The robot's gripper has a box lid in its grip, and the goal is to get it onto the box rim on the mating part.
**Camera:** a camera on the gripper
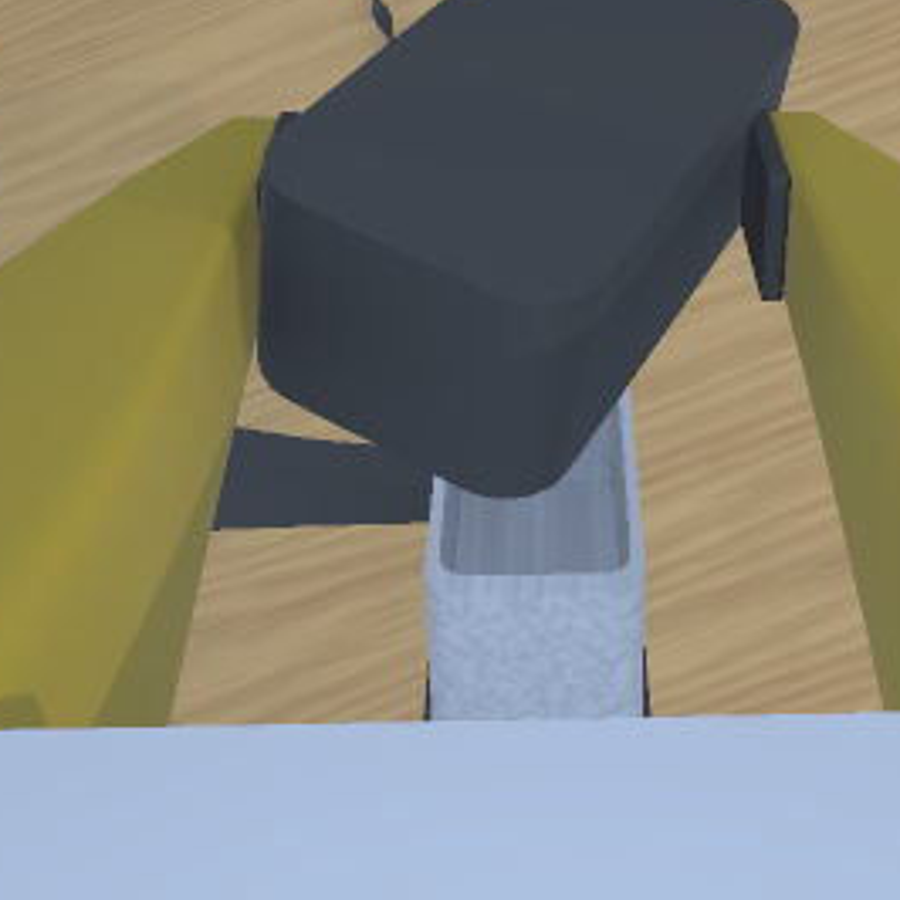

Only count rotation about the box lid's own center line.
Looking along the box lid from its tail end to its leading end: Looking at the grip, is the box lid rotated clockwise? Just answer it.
Yes

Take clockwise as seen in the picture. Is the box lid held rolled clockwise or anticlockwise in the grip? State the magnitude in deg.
Clockwise, 29°
